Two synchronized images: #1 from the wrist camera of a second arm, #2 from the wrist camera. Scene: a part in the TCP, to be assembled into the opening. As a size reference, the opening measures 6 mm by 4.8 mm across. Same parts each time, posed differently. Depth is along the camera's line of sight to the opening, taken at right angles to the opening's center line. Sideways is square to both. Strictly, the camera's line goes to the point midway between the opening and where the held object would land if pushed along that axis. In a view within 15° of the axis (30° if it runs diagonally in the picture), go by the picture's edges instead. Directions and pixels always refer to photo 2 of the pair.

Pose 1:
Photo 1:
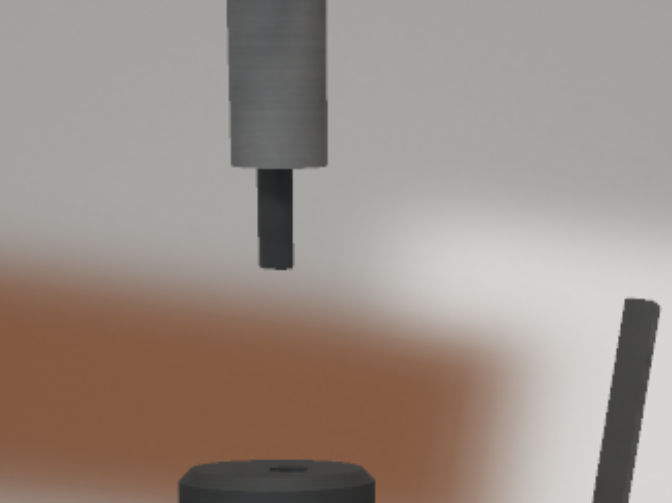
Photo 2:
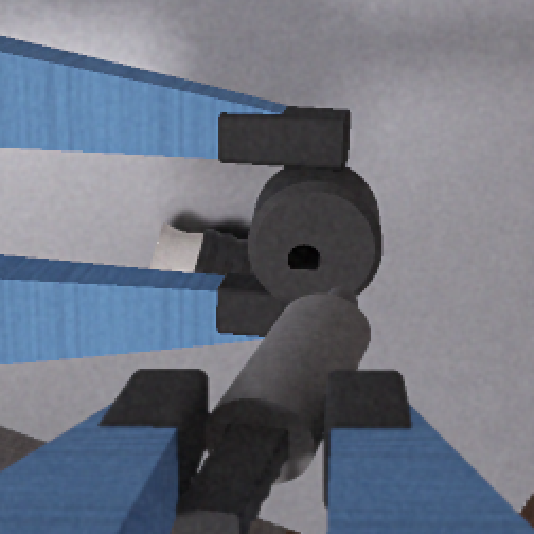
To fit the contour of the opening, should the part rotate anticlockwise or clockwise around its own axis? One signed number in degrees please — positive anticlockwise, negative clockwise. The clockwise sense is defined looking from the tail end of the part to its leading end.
-2
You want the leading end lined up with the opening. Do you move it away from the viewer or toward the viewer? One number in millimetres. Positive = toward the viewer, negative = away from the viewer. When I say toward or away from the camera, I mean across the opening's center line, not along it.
-2
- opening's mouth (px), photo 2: [304, 259]
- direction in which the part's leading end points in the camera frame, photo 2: [0.23, -0.35, 0.91]

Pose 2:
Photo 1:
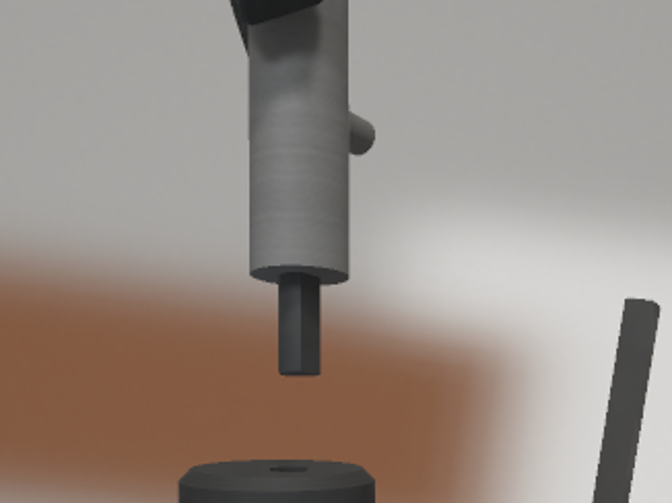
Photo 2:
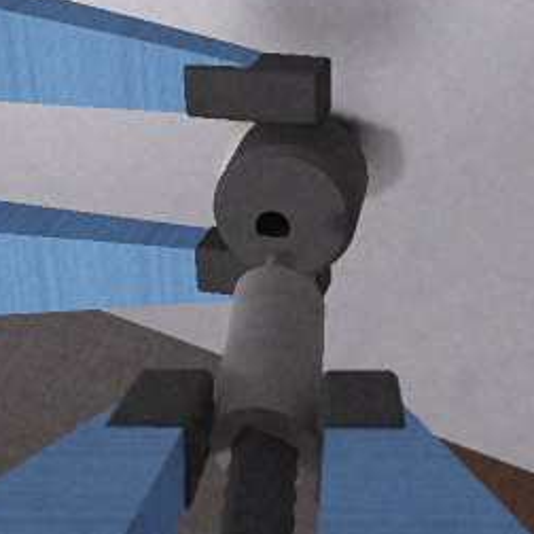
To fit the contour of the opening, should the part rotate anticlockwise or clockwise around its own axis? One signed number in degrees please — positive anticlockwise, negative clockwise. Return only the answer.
31
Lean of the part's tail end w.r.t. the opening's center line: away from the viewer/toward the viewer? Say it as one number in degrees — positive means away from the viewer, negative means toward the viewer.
-3
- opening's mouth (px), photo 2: [272, 227]
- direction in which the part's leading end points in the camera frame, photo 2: [0.02, -0.48, 0.87]

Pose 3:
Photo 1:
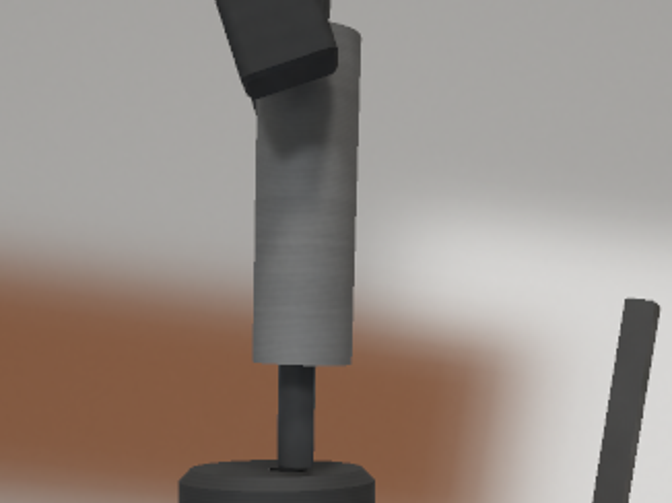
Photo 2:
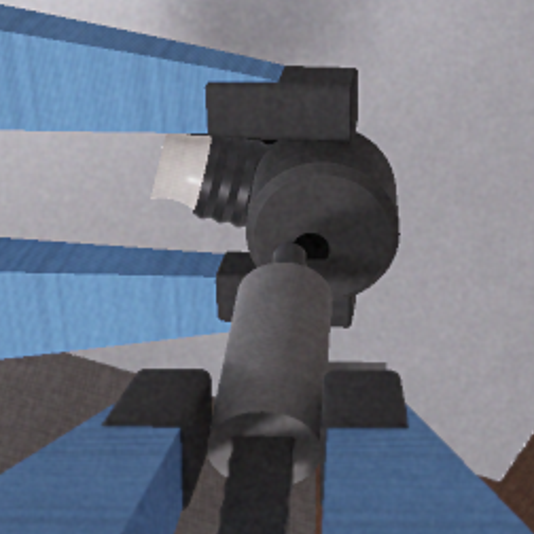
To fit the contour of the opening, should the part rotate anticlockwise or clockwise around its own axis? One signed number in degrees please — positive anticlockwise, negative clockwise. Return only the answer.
0
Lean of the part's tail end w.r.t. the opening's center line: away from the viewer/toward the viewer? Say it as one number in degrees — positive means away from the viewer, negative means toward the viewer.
2
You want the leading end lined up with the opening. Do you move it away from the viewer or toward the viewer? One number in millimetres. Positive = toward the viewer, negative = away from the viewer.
1
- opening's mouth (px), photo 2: [310, 249]
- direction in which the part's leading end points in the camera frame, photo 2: [0.05, -0.51, 0.86]

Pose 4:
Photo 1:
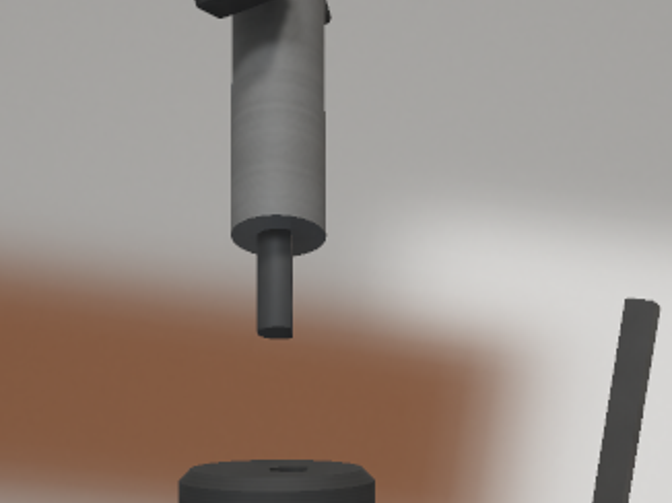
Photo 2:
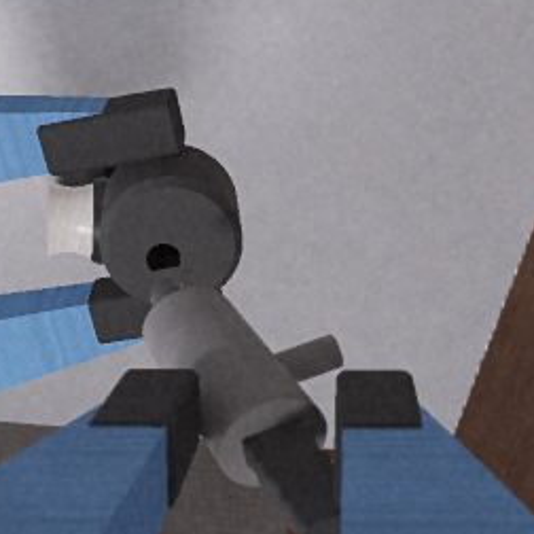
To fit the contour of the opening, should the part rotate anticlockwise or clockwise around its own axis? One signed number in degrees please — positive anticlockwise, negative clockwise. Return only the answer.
0
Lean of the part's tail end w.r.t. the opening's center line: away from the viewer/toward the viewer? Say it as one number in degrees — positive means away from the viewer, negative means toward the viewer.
-4
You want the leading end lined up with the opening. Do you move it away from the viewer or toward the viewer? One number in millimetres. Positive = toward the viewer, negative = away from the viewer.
-2
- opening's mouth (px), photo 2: [163, 259]
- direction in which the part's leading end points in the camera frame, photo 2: [-0.37, -0.38, 0.85]
